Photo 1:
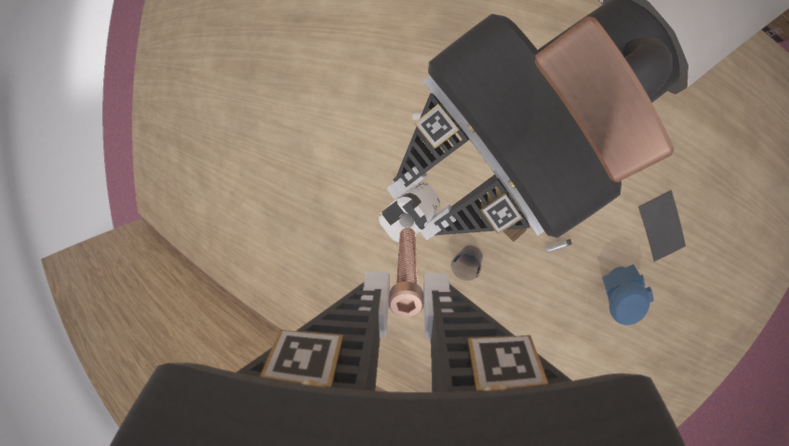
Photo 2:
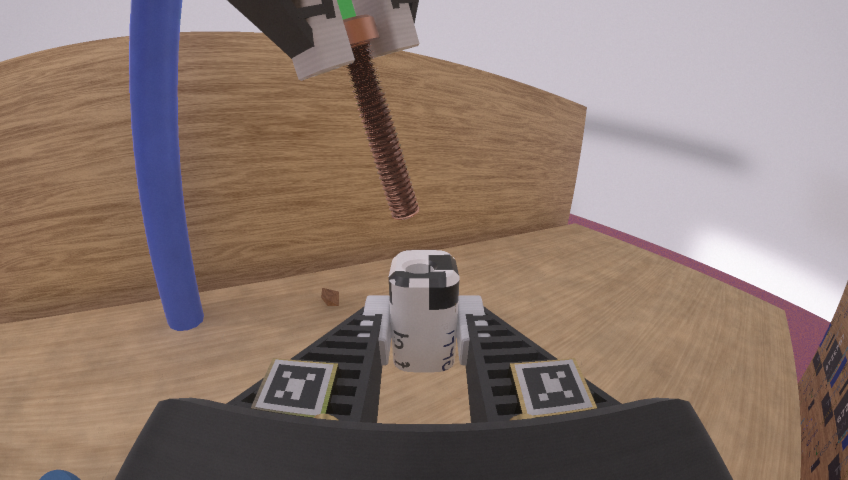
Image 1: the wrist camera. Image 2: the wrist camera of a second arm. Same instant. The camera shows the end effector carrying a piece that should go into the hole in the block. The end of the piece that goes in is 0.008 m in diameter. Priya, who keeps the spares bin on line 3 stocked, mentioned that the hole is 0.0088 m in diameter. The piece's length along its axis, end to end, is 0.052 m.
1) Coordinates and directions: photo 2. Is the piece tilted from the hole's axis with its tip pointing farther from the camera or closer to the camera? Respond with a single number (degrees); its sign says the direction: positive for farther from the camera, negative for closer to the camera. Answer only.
12
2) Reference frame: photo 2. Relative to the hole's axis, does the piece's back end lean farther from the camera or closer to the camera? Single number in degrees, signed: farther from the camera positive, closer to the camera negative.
-12
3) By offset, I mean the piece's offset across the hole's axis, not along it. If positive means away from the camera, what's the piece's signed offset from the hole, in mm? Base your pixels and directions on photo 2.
-6.8 mm
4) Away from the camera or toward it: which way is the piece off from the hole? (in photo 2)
toward
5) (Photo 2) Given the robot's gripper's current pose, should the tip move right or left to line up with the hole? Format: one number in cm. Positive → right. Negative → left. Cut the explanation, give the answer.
0.38
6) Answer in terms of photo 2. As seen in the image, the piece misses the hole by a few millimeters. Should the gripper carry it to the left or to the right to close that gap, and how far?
To the right, 3.8 mm
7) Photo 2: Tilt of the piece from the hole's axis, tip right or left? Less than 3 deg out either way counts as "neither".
Right
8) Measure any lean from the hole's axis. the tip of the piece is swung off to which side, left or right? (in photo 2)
right
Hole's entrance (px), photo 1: [405, 221]
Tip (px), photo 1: [407, 234]
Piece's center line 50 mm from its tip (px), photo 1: [406, 302]
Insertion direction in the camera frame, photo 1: [0.36, -0.38, 0.85]
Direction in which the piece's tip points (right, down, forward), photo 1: [0.05, -0.45, 0.89]
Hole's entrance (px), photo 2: [419, 266]
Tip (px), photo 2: [405, 213]
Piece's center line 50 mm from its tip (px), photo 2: [349, 28]
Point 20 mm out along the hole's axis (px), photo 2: [419, 202]
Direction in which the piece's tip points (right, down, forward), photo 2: [0.25, 0.82, 0.51]
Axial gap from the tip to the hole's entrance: 1.86 cm
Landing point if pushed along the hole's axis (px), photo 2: [407, 275]
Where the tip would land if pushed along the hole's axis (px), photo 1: [418, 220]
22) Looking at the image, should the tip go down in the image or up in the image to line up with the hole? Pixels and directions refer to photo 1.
Down
